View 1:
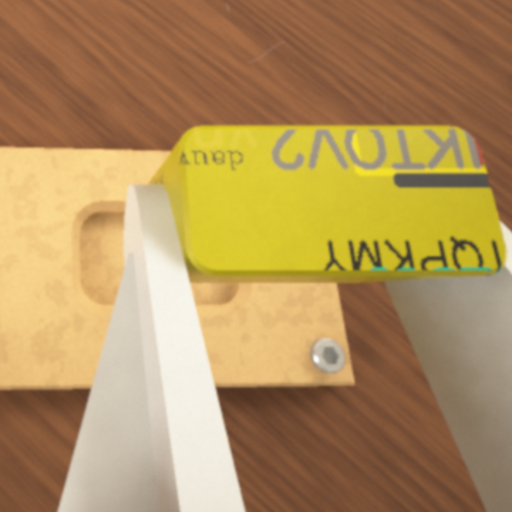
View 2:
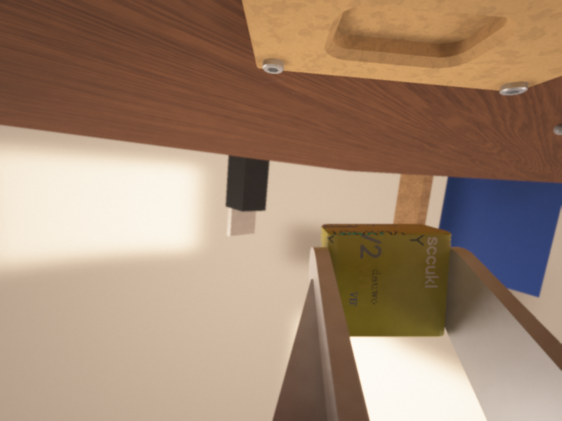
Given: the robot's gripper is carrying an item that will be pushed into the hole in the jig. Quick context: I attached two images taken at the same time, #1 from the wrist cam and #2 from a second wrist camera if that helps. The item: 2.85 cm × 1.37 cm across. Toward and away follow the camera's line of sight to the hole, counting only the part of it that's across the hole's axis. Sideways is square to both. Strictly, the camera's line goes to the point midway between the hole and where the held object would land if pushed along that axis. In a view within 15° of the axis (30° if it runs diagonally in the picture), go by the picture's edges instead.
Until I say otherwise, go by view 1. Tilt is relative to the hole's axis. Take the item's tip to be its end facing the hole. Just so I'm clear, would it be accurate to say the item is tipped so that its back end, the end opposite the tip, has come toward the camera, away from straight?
Yes
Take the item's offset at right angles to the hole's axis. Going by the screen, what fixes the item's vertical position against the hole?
Bring it higher
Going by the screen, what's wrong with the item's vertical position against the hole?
It's low
